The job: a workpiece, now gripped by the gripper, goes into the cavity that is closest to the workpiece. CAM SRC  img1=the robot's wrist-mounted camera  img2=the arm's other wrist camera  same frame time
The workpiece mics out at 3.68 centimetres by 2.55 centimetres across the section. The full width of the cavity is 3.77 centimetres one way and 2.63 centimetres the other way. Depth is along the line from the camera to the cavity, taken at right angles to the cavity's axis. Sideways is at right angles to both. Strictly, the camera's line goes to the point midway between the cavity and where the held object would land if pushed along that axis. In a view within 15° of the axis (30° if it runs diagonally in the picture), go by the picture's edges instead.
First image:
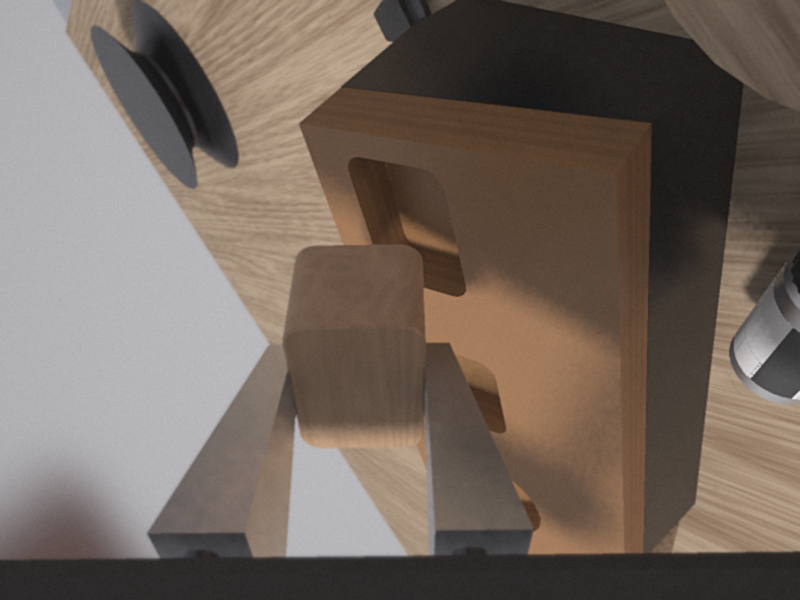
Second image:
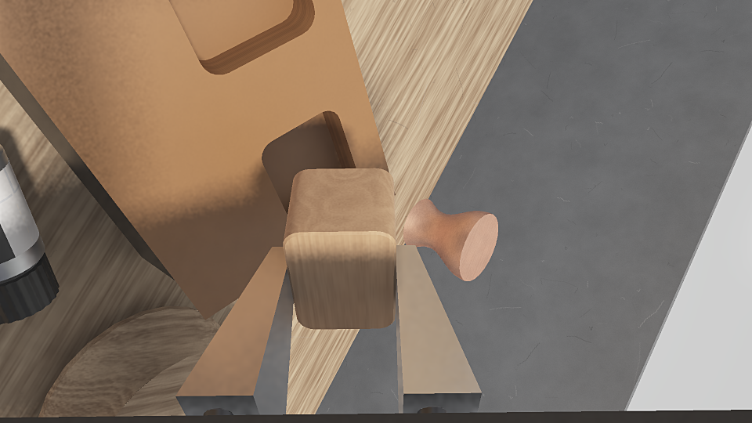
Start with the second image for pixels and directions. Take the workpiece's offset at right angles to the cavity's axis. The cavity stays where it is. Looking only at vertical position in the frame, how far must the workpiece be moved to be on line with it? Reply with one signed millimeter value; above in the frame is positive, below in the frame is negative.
+3.3 mm

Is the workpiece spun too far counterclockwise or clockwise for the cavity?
Clockwise

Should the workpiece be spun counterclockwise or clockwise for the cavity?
Counterclockwise

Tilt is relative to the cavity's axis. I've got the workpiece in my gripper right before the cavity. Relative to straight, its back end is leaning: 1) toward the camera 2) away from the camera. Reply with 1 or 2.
1

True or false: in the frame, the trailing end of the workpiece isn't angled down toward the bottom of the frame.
False

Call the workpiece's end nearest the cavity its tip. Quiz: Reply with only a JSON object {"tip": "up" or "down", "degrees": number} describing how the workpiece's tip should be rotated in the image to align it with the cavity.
{"tip": "down", "degrees": 32}

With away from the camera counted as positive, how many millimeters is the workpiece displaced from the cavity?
-2.8 mm

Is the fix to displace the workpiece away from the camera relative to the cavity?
Yes

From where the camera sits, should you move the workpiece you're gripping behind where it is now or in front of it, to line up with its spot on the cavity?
Behind
